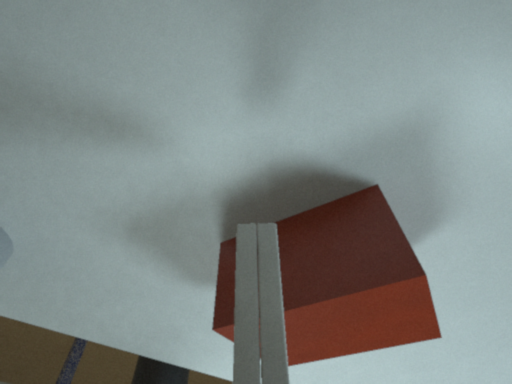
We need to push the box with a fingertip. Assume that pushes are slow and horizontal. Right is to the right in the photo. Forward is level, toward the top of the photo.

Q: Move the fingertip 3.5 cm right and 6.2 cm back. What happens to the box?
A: It slides along with almost no turn.
